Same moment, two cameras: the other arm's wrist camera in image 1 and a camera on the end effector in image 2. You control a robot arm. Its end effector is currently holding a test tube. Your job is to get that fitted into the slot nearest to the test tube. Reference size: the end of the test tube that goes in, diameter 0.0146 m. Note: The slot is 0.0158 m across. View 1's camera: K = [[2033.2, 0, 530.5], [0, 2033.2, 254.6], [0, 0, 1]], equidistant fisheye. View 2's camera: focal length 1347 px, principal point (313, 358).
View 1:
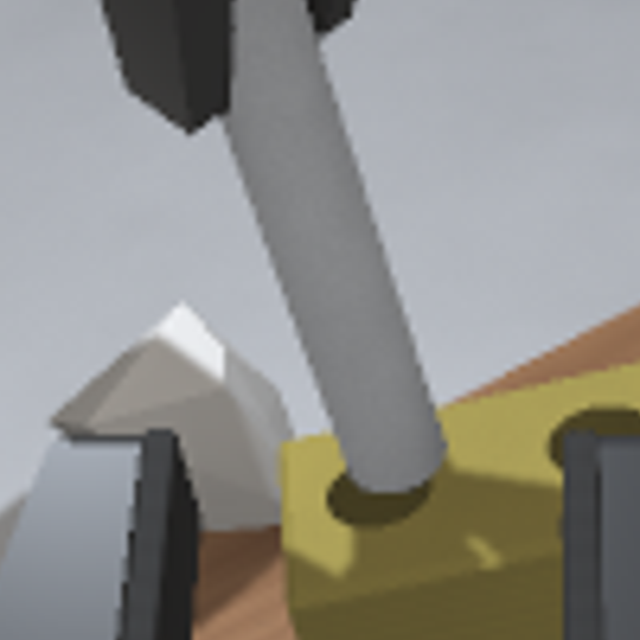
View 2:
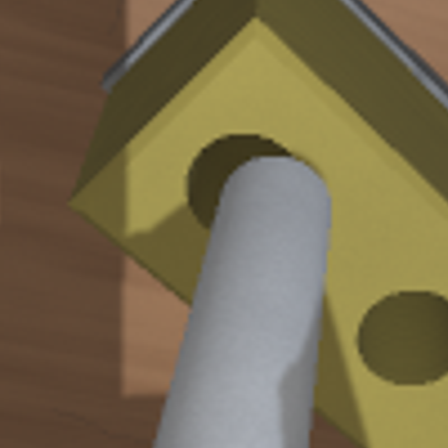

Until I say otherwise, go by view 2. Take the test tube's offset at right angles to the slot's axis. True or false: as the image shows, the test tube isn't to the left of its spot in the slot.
True
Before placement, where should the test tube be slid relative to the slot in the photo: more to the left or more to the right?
It should be slid more to the left.
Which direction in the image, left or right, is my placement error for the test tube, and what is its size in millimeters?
Right, 4.3 mm
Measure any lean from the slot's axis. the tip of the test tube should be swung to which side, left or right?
left
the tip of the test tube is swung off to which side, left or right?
right
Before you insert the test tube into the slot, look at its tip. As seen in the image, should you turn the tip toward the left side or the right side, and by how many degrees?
The left side, 3.1 degrees
